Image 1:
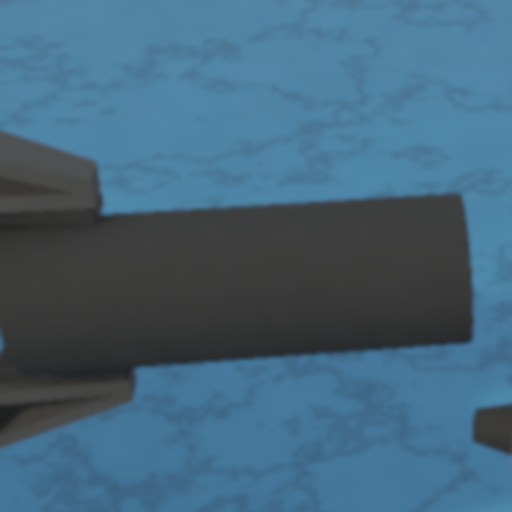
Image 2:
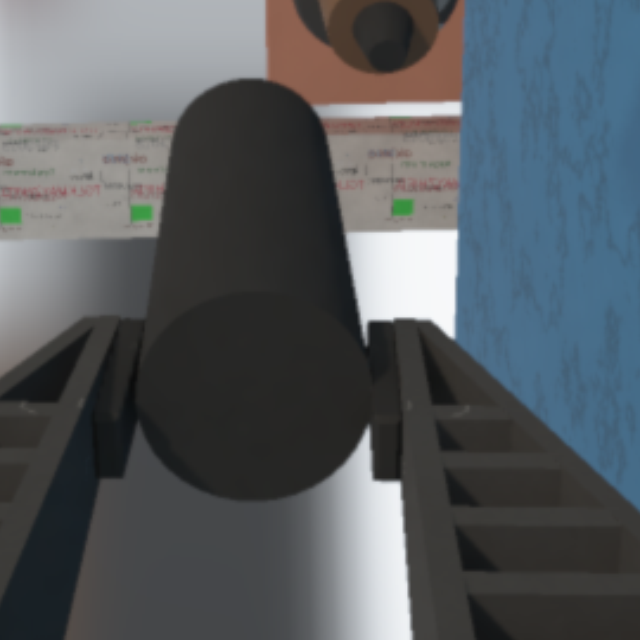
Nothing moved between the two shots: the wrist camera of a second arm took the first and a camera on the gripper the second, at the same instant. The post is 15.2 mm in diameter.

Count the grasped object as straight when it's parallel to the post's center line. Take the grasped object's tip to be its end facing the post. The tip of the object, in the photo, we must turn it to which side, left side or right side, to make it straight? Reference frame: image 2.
right
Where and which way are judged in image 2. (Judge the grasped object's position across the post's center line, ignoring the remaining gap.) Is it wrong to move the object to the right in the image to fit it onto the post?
No
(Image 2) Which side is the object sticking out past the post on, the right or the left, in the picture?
left
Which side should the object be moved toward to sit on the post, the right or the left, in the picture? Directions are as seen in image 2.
right
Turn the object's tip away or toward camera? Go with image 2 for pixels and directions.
toward
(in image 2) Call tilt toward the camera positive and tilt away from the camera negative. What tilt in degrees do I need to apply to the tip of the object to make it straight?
+17°
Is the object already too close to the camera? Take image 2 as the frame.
No
